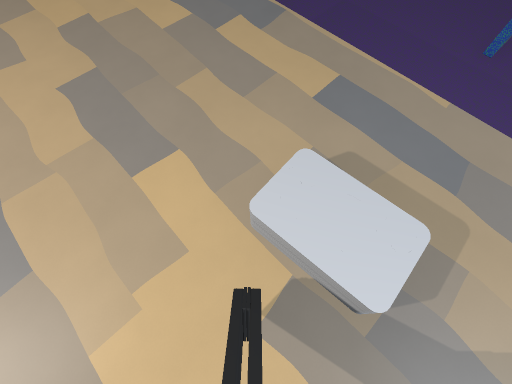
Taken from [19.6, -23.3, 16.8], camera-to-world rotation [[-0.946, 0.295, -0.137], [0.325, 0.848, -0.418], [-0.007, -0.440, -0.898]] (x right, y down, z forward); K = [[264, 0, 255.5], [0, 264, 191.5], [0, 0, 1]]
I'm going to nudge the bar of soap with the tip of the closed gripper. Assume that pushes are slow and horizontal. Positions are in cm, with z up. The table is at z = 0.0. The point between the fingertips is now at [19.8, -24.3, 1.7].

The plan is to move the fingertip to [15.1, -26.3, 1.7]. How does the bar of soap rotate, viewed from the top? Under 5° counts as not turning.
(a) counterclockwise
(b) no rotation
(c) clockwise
b
